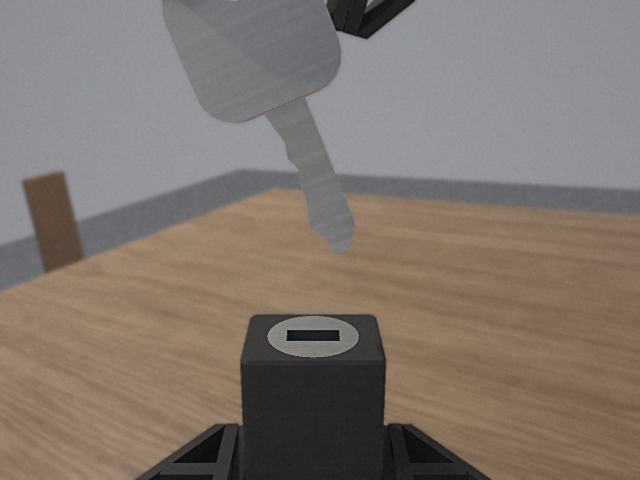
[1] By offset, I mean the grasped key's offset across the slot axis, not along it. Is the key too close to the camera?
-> No.
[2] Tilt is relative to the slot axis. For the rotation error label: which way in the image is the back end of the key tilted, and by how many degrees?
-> Left, 22°
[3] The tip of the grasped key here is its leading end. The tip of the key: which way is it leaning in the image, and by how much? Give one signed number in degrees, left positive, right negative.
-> -22°
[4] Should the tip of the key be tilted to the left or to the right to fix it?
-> The tip should be tilted to the left.
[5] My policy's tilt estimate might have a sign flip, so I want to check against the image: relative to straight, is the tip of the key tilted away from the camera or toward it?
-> The tip is tilted toward the camera.
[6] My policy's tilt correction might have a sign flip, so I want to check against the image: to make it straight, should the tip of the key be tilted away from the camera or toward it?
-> The tip should be tilted away from the camera.
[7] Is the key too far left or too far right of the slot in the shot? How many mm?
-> Right, 4.0 mm
